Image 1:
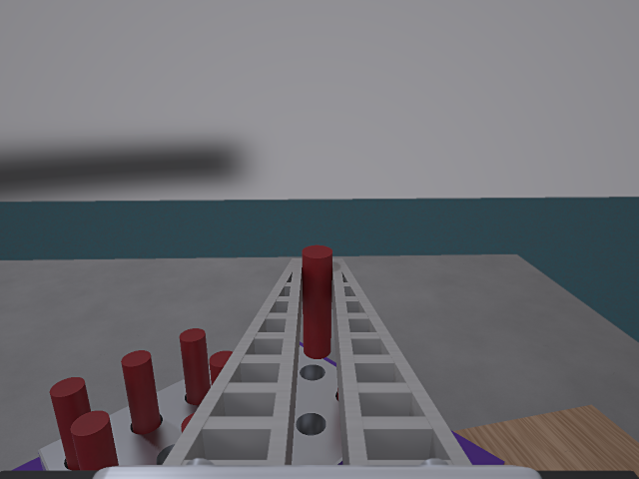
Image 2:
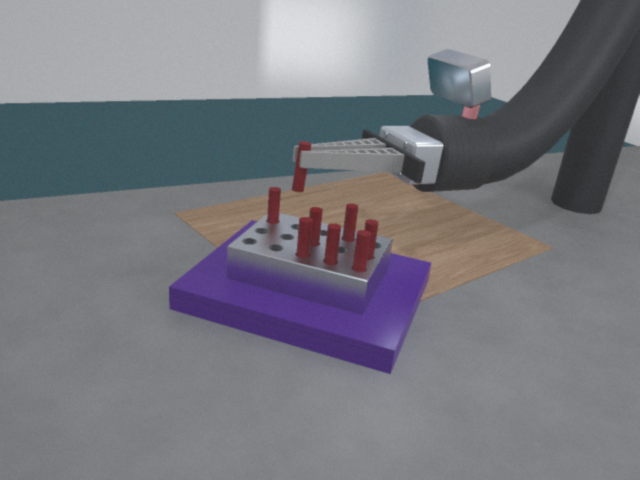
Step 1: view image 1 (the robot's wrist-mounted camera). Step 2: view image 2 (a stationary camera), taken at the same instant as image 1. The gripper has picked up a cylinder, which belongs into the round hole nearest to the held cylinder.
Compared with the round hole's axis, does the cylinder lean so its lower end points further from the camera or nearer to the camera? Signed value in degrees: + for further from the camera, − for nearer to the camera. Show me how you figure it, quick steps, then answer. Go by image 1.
Lower end at (317, 350)
30 mm back along its center line: (317, 284)
If it were straight, that would be at (317, 280)
The difference has a component of 3.0 px nearer to the camera
At about 1.14 px/mm, that's 3.0 / 1.14 = 2.6 mm
Its top leans asin(2.6 / 30) = 5° that way, so its lower end points further from the camera
=> +5

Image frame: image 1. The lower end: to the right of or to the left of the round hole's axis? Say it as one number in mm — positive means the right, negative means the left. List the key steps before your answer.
Lower end at (317, 350), round hole at (311, 423)
Gap along the axis ≈ 34.9 mm
Pushed straight in, it lands at (317, 421)
Its miss has a component of 6.2 px to the right
Scale that way ≈ 2.38 px/mm
Offset = 6.2 / 2.38 = 2.6 mm
=> +2.6

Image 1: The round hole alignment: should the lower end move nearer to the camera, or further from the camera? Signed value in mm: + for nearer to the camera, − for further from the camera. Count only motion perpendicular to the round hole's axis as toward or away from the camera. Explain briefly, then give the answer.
Image 1: lower end at (317, 350), round hole at (311, 423)
Image 2: lower end at (297, 190), round hole at (297, 226)
Let g be the gap along the axis, d the offset away from image 1's camera, and s the offset to the right in image 1
s ≈ 2.6 mm
In image 1 it looks 26.6 mm out along the axis: 0.74 g + 0.68 d - 0.01 s = 26.6
In image 2 it looks 32.4 mm out along the axis: 0.91 g - 0.18 d + 0.37 s = 32.4
Solving: g = 34.8 mm, d = 1.3 mm
=> +1.3
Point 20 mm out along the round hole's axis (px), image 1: (310, 383)
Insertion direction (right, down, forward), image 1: [0.00, 0.95, 0.32]
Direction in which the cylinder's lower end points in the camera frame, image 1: [0.00, 0.92, 0.40]
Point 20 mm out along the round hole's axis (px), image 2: (299, 206)
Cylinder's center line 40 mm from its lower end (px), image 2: (304, 146)
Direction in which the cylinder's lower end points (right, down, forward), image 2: [-0.17, 0.90, 0.39]
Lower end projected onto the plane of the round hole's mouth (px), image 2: (294, 225)

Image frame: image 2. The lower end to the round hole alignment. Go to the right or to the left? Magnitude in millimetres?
Right, 2.4 mm

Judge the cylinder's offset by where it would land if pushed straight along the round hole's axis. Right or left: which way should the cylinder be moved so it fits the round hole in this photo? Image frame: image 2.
right
